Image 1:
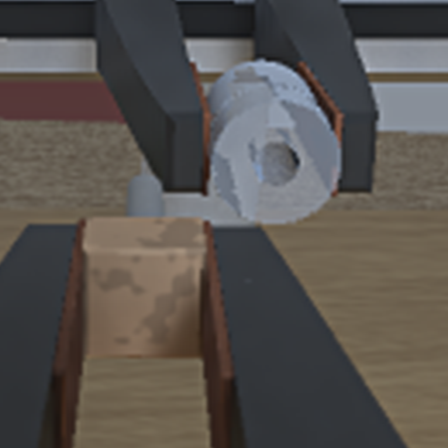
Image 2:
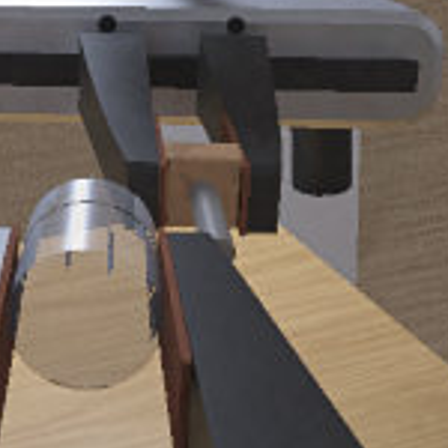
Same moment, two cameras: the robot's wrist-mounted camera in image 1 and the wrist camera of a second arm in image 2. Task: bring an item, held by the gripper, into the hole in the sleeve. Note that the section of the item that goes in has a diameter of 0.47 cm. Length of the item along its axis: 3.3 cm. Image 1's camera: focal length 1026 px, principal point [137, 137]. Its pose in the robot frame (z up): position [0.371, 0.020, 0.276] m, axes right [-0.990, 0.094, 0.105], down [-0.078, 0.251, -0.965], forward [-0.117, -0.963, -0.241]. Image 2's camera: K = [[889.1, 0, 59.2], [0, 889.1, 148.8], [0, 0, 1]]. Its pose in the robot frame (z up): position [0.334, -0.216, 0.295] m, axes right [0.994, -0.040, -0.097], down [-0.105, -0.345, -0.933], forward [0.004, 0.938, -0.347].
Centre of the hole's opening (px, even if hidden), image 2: [91, 239]
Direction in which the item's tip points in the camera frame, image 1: [0.01, -0.30, 0.95]
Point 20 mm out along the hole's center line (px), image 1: [297, 221]
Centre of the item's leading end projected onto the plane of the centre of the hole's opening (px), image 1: [144, 183]
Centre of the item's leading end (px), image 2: [219, 254]

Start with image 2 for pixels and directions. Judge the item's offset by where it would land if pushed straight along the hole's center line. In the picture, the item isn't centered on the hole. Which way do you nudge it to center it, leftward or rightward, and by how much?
Leftward, 17.0 mm
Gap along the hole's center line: 0.0025 m
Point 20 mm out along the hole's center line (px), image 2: [94, 188]
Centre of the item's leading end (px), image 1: [144, 189]

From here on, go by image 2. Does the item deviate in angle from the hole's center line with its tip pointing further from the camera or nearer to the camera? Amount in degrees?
0.0 deg
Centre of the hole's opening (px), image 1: [276, 164]
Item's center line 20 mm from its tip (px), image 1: [144, 251]
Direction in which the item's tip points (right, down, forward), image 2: [-0.06, 0.29, -0.95]
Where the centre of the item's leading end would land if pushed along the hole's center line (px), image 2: [221, 262]

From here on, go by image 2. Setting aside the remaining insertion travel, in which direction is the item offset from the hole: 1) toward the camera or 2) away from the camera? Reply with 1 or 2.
2

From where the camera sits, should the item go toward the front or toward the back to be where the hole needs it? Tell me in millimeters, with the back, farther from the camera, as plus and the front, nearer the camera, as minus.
-5.1 mm
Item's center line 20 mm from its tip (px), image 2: [205, 203]
